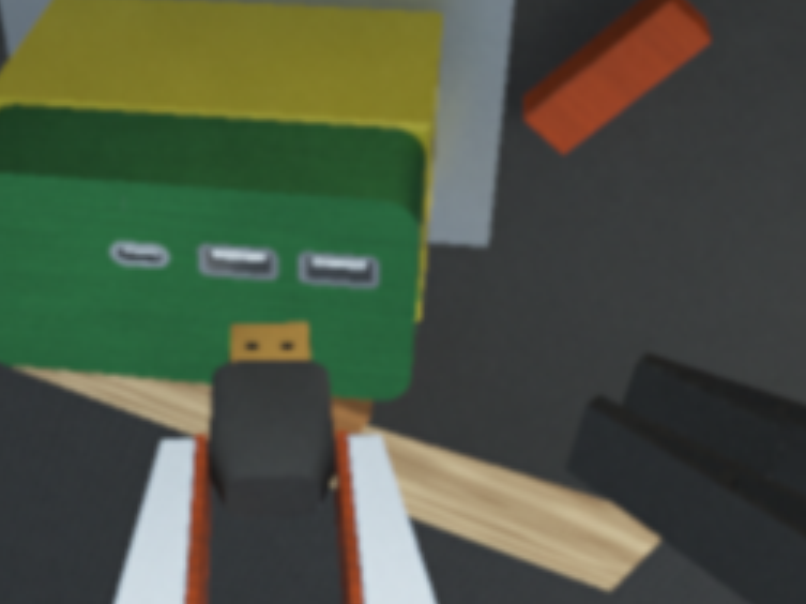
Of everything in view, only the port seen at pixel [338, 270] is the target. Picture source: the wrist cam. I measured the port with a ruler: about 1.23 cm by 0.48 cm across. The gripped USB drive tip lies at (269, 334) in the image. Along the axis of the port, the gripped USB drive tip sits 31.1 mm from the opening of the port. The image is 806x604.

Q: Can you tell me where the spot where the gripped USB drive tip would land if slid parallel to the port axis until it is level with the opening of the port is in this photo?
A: (299, 216)
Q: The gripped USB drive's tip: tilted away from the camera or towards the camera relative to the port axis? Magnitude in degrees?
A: away, 6 degrees
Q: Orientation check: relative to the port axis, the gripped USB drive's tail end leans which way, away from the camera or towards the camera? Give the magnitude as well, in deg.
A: towards, 6 degrees
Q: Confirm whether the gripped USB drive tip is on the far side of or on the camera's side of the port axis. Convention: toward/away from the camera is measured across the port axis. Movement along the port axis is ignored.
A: camera's side
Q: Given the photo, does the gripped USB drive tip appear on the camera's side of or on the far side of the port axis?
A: camera's side
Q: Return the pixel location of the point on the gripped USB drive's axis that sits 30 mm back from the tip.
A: (272, 472)
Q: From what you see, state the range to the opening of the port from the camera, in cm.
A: 21.0 cm
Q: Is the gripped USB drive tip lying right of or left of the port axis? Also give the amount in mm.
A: left, 8.9 mm
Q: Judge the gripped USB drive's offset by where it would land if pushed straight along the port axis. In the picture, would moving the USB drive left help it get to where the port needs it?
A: No
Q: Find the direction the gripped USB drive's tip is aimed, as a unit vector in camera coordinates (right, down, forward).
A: [-0.02, -0.54, 0.84]
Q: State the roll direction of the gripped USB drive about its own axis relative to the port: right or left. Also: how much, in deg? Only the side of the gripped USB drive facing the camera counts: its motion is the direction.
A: right, 1 degree
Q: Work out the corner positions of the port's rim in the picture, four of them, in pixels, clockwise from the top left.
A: (304, 257), (372, 262), (372, 283), (304, 278)
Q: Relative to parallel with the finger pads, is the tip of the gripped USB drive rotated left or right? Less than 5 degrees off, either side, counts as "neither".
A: neither
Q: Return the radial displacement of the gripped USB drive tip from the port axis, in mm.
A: 13.3 mm
